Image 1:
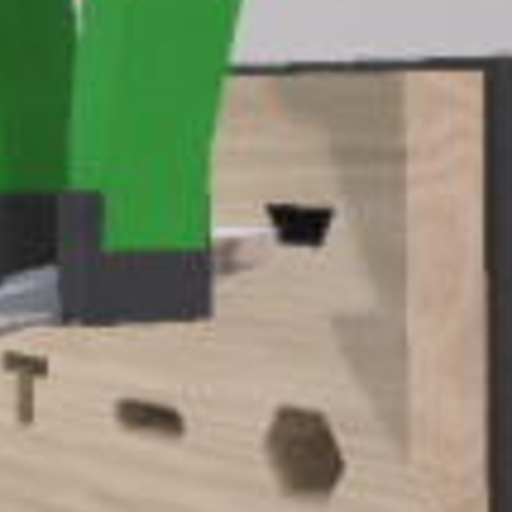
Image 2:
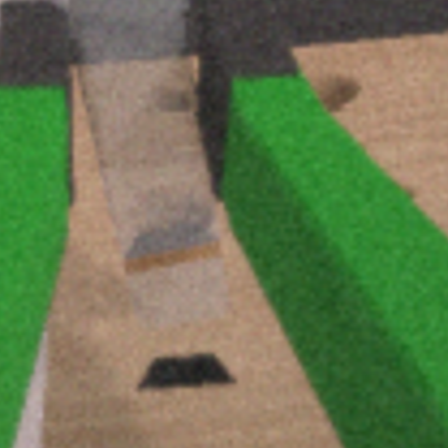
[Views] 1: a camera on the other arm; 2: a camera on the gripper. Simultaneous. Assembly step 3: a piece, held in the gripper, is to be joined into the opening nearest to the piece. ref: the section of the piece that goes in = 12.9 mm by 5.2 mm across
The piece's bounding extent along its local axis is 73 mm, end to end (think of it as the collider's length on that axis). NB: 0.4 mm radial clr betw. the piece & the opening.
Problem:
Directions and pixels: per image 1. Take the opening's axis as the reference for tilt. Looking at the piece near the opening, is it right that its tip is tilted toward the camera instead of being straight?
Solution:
No
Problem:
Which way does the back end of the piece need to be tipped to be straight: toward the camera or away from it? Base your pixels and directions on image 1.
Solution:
The back end needs to be tipped away from the camera.
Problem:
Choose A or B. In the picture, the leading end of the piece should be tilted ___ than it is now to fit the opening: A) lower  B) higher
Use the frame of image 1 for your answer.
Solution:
A
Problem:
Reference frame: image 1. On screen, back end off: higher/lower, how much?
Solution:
Lower, 6°
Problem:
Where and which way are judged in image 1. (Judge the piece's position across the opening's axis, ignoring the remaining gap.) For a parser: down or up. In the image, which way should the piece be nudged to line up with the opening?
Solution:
up
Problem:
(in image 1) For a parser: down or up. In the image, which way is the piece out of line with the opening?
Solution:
down
